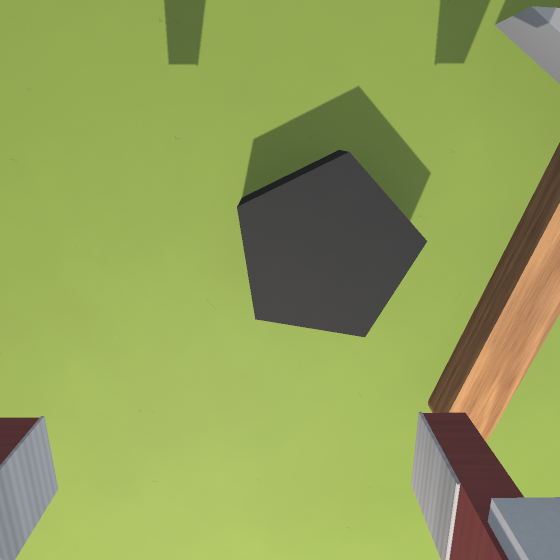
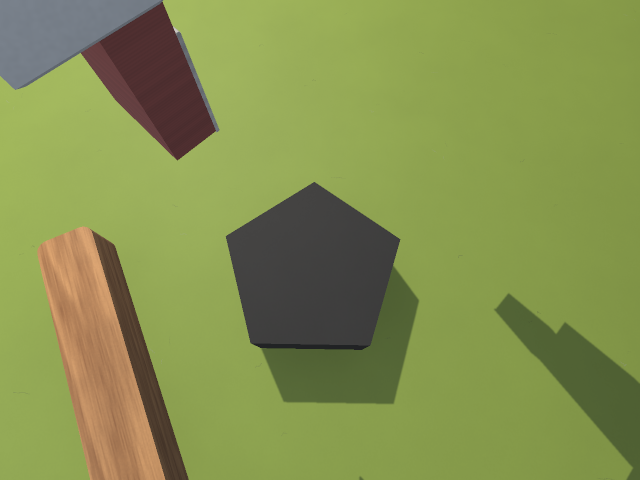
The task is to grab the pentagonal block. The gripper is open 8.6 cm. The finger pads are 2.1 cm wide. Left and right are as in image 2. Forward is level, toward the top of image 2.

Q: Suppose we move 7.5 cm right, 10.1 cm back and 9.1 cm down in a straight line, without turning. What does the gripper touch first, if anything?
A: Nothing
